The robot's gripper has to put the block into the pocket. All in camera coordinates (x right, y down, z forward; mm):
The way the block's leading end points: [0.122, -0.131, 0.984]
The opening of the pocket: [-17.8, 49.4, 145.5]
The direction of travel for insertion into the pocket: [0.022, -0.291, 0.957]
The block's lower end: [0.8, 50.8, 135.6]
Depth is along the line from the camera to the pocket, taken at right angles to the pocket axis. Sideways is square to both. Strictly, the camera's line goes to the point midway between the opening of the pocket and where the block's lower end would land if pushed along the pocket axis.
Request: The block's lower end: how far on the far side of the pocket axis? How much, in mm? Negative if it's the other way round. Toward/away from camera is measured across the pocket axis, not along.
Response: -3.9
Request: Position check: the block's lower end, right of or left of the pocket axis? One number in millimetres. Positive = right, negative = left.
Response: 18.4
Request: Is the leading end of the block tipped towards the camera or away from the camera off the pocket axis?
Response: away
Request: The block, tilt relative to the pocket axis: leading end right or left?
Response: right
